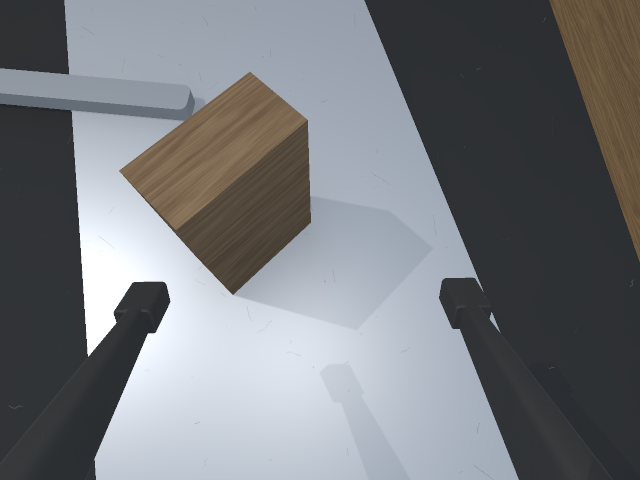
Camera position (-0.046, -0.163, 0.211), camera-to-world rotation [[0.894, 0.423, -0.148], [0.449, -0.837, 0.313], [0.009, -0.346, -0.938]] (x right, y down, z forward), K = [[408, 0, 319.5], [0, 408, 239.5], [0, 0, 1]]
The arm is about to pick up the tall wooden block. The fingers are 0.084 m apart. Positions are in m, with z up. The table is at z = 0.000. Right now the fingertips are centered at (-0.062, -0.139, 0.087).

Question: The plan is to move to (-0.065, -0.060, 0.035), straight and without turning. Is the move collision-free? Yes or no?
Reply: No

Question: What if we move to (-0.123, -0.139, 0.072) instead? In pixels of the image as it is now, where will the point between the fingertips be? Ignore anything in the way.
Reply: (157, 225)

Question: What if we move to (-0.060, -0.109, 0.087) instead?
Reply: (351, 214)

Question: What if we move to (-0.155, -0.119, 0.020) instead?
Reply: (164, 205)

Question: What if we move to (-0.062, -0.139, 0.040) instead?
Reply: (307, 316)

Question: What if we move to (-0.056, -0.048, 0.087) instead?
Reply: (429, 88)

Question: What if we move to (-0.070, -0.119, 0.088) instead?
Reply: (310, 225)

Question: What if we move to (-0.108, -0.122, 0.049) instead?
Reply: (230, 229)

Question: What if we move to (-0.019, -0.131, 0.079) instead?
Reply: (437, 335)
